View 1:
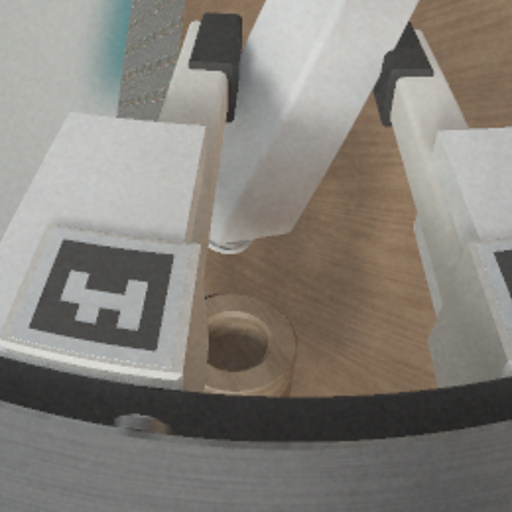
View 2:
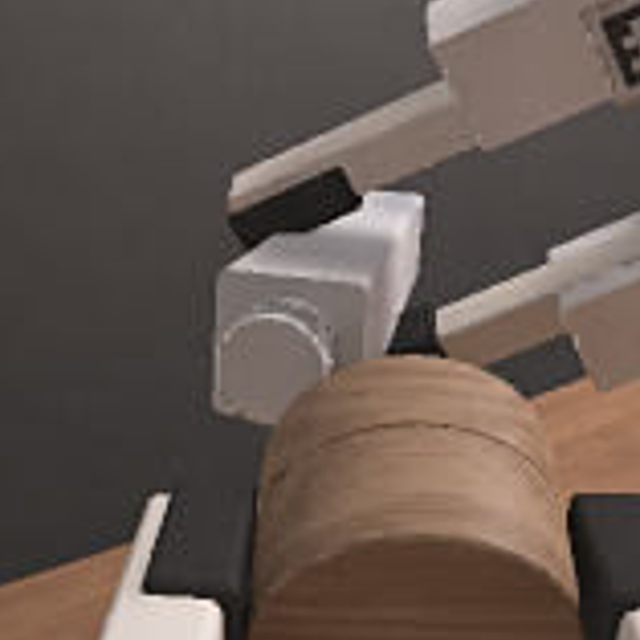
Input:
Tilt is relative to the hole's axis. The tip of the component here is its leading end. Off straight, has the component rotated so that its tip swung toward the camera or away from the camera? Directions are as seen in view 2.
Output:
Toward the camera
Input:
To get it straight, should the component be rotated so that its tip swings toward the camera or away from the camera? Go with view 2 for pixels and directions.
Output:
Away from the camera
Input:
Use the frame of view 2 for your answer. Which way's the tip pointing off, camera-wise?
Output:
Toward the camera.
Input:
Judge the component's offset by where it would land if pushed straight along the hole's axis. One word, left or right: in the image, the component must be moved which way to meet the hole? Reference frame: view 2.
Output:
right
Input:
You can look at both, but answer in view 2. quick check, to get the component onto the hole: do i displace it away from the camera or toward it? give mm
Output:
toward the camera, 5.5 mm
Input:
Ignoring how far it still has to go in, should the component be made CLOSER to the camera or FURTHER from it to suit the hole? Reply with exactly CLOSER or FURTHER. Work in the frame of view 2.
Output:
CLOSER
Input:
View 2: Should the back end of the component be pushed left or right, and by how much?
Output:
Left, 9°
